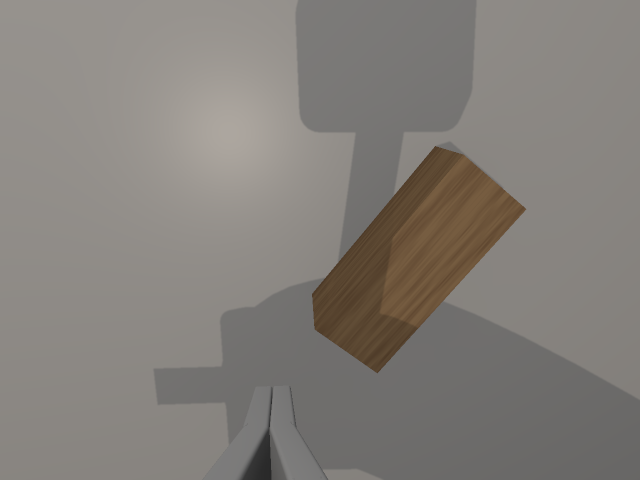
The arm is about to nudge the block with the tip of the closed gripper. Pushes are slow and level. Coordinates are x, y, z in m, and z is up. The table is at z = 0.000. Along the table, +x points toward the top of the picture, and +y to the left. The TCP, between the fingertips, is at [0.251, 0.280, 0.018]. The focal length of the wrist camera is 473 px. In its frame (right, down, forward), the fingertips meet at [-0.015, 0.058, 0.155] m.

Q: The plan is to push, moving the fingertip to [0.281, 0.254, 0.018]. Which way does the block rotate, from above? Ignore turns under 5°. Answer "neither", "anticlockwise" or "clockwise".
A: neither
